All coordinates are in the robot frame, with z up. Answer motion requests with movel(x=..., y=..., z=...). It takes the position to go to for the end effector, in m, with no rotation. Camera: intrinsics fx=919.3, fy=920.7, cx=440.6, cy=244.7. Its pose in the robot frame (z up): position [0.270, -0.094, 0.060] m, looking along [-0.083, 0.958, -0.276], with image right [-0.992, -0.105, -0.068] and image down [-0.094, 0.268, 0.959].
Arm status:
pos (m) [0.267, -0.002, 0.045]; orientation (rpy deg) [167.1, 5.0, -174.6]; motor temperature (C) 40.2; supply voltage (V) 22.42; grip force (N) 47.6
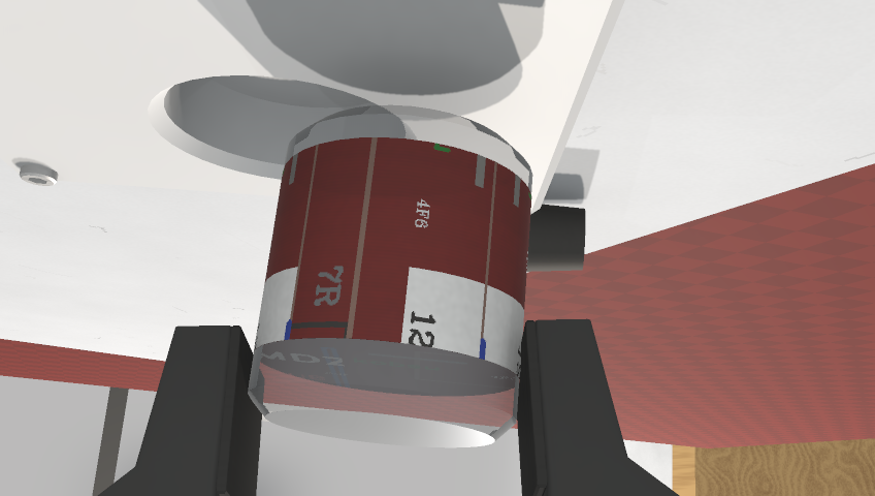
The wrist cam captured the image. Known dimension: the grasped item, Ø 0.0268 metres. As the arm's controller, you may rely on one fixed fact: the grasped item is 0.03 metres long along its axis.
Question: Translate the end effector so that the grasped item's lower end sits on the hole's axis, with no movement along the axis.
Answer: movel(x=0.282, y=0.012, z=0.045)

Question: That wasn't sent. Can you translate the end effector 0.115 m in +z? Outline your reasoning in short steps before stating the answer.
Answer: Now at [0.267, -0.002, 0.045]
Move by [0.000, 0.000, 0.115]
x: 0.267 + 0.000 = 0.267
y: -0.002 + 0.000 = -0.002
z: 0.045 + 0.115 = 0.160
Answer: movel(x=0.267, y=-0.002, z=0.160)
